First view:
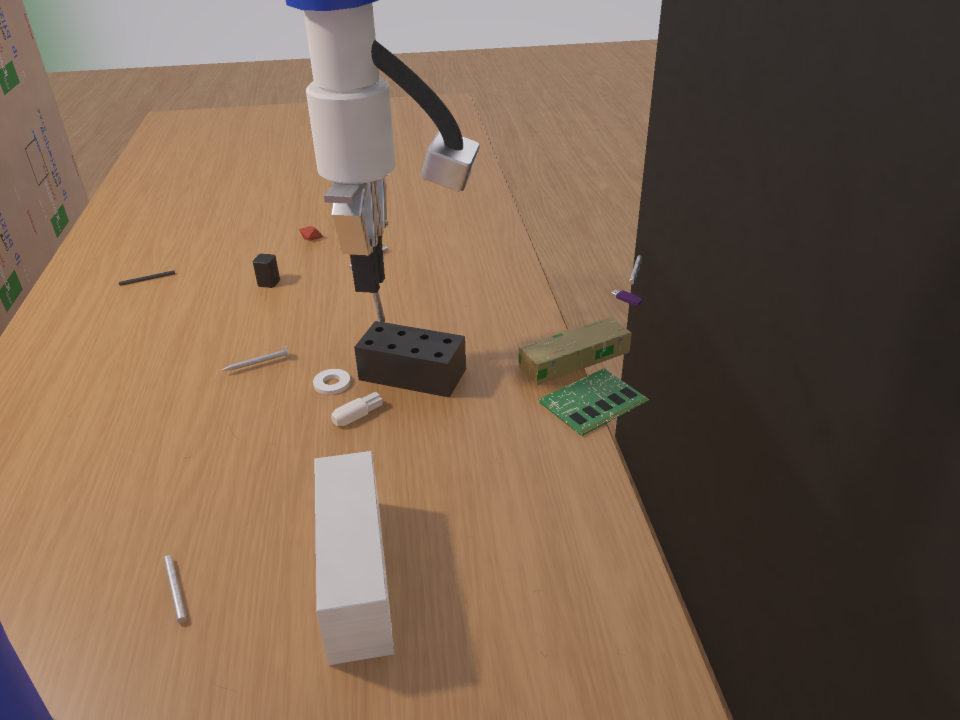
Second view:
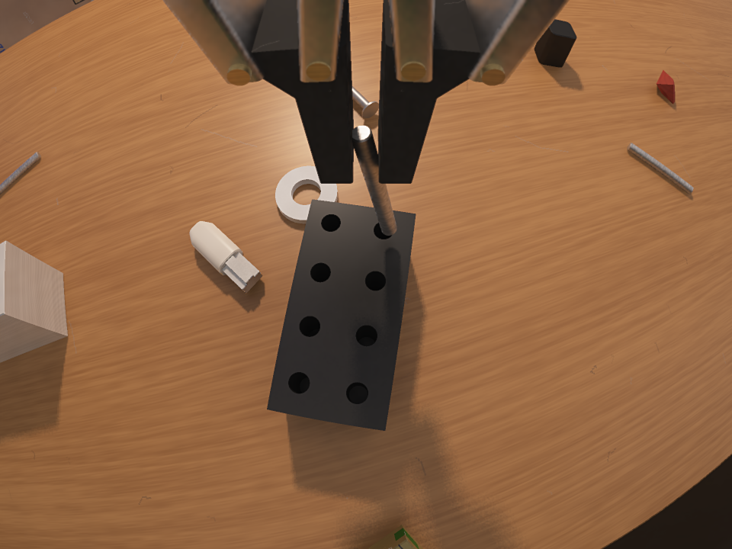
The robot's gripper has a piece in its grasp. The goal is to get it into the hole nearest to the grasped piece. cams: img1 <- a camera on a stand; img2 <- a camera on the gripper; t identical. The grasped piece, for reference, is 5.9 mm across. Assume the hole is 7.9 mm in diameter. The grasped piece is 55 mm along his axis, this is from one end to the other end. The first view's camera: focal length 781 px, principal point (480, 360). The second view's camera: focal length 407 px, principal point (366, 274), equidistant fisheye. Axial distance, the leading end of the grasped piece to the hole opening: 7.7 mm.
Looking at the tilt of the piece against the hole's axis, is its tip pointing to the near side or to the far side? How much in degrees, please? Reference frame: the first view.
Far side, 9°
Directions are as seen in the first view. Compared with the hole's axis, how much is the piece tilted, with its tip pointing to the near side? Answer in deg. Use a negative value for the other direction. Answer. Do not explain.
-9
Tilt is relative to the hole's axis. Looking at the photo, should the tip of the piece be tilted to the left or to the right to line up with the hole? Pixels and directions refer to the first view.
To the left.
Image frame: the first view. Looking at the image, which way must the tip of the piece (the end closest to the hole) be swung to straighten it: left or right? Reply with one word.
left
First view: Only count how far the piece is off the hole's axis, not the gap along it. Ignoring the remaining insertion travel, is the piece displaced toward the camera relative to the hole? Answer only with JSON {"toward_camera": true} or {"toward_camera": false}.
{"toward_camera": false}
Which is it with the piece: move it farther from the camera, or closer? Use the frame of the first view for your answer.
Move it closer to the camera, 0.8 mm.
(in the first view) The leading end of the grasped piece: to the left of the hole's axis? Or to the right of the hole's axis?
Right
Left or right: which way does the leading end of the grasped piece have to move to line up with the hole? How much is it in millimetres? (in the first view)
Left, 3.4 mm
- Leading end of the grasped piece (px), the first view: (382, 321)
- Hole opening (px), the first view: (379, 329)
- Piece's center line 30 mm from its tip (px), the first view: (375, 295)
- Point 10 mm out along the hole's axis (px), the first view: (378, 319)
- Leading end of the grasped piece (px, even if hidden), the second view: (389, 229)
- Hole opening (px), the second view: (383, 230)
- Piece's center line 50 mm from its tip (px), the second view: (364, 145)
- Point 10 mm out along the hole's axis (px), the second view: (384, 219)
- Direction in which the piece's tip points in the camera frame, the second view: [0.18, 0.36, 0.92]
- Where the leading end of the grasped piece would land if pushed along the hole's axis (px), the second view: (388, 237)
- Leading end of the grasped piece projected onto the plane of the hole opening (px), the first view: (383, 328)
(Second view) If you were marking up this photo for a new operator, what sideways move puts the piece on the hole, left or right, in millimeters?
Left, 2.2 mm
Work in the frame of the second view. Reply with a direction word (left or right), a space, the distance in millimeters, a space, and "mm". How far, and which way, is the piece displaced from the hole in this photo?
right 2.2 mm
